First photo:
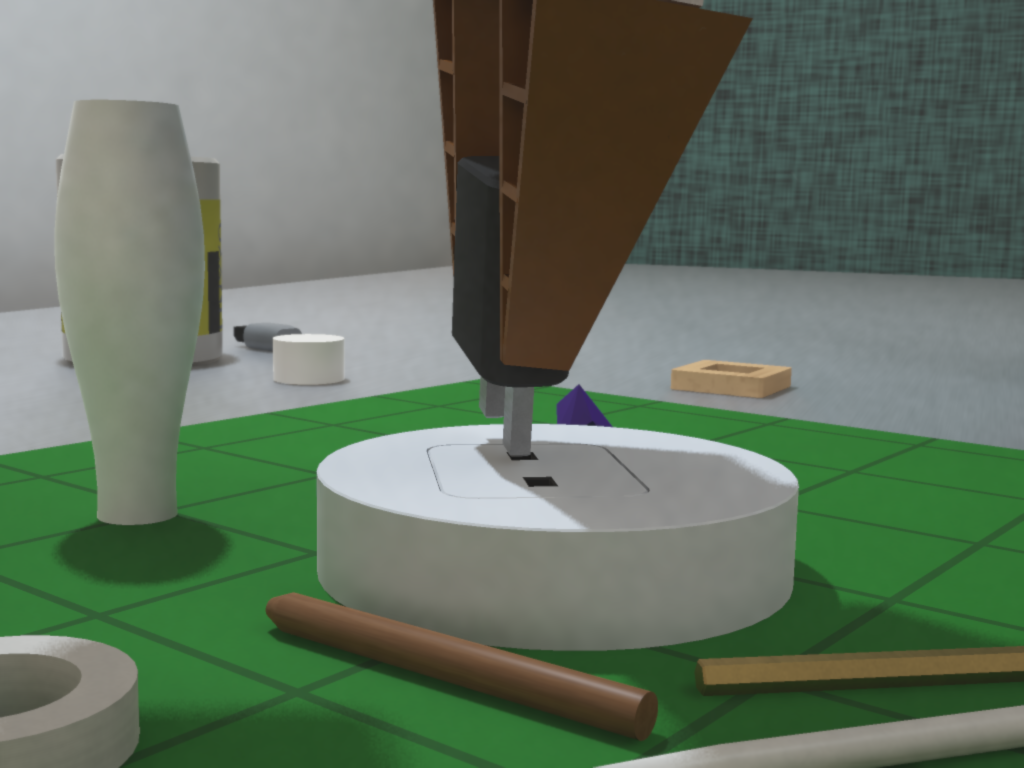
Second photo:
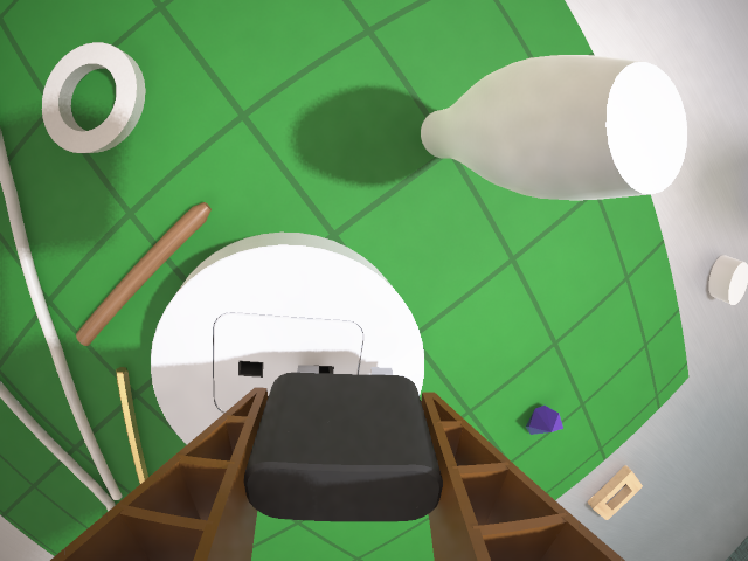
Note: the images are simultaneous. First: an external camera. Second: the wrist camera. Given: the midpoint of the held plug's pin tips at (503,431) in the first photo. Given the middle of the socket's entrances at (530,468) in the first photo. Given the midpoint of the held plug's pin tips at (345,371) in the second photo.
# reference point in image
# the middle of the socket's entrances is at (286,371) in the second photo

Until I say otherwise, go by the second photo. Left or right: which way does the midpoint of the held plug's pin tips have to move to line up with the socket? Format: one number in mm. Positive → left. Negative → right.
+17.9
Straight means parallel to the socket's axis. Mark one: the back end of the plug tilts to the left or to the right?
left
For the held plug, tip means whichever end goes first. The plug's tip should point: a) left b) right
a
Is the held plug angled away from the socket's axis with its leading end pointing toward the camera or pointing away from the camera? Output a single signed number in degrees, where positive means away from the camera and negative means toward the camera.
+2
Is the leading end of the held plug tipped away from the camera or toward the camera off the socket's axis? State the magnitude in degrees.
2° away
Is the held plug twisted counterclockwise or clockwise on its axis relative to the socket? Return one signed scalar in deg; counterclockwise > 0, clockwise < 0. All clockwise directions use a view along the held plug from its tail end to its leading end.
+6
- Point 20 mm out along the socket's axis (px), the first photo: (533,362)
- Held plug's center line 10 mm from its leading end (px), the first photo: (505,384)
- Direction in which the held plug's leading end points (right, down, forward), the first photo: [-0.05, 0.95, 0.31]
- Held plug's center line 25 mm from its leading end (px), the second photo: (344,419)
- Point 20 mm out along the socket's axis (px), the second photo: (288,408)
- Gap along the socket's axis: 3.6 mm
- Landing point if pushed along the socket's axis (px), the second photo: (343,365)
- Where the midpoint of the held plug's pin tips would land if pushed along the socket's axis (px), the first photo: (502,449)
